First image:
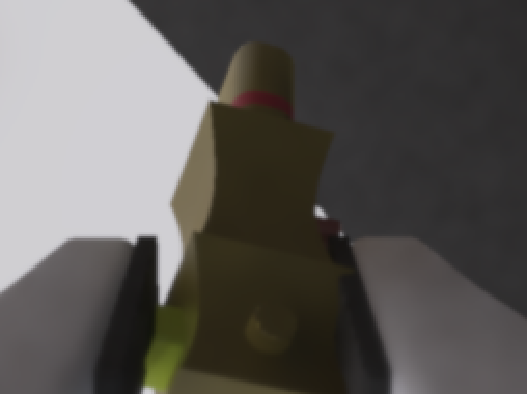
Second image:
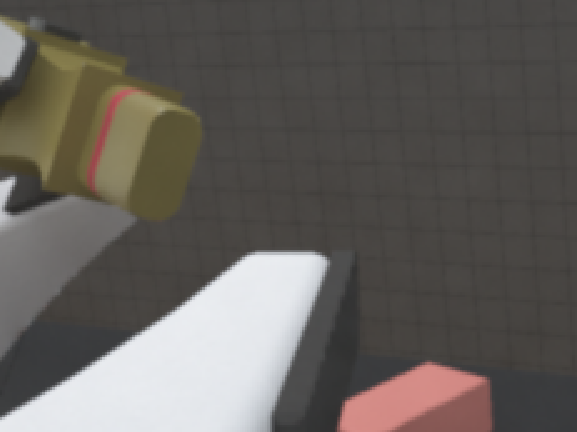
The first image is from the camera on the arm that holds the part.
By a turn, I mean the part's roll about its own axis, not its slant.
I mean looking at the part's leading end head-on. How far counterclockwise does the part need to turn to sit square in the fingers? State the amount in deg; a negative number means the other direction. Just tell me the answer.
-17
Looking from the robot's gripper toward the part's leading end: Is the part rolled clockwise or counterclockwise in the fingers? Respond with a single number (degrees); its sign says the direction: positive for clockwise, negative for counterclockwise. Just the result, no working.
17
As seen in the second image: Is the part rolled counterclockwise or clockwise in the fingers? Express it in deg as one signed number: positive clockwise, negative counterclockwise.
-17
